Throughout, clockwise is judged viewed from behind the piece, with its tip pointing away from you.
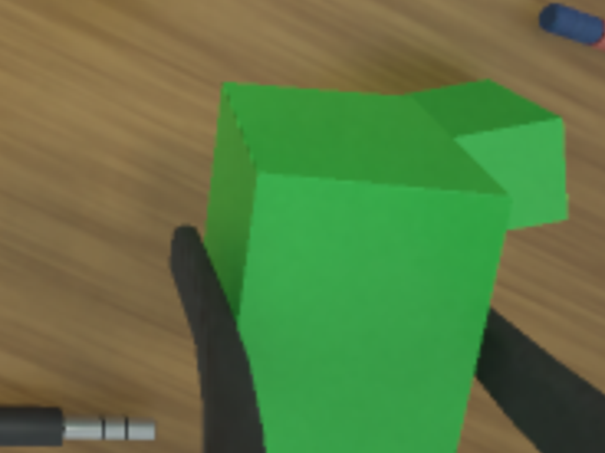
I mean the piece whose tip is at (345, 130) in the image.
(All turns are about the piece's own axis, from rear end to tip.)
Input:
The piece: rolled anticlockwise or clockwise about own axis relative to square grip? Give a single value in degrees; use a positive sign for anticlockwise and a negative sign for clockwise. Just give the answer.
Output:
8
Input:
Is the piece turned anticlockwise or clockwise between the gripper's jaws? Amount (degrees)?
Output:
8° anticlockwise
